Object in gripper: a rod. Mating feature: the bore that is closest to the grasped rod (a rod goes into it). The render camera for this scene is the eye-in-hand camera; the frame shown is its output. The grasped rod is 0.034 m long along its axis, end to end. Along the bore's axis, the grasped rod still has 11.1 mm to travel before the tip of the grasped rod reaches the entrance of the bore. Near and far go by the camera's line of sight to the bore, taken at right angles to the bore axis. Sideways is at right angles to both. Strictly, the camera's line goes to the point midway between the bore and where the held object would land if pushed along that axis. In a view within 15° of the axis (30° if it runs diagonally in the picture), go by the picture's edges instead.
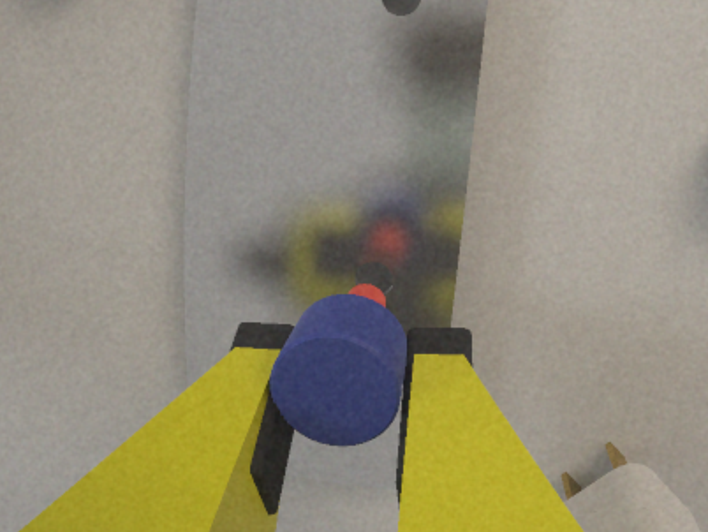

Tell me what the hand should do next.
It's lined up and straight, so guide it straight in.
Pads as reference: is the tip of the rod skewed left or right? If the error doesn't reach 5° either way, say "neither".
neither
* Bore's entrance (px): [373, 279]
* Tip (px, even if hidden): [366, 300]
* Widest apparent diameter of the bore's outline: 38 px
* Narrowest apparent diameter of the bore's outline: 35 px
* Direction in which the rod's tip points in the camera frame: [0.01, -0.15, 0.99]
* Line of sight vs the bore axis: 20.8°
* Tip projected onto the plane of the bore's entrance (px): [374, 279]
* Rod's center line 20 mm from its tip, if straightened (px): [349, 349]
